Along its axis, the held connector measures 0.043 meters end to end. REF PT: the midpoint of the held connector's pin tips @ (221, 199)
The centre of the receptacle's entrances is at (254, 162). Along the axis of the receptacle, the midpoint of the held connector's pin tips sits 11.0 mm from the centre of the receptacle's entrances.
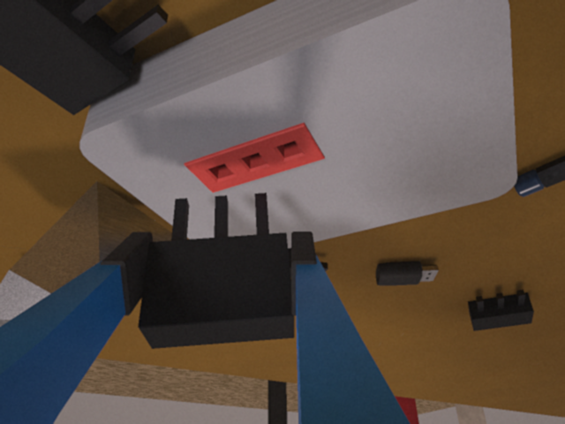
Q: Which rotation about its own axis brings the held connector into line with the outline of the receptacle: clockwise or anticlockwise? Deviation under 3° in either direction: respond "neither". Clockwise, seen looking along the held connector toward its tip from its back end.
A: anticlockwise
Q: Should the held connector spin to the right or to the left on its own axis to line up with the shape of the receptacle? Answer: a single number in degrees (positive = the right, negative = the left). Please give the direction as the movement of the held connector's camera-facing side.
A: -23.7
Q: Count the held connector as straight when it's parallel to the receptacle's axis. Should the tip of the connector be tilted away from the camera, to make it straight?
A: No
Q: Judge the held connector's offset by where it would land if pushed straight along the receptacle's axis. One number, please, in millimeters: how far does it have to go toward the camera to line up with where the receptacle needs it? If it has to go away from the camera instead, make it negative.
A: +4.9 mm
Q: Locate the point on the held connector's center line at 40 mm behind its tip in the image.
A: (220, 320)
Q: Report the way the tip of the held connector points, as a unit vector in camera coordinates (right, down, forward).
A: [-0.07, -0.79, 0.61]
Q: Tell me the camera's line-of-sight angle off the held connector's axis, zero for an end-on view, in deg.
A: 49.8°
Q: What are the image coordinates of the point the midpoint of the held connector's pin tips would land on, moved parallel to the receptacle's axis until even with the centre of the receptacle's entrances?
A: (223, 171)
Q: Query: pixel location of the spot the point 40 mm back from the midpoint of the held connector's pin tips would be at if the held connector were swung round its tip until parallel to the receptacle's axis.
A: (214, 326)
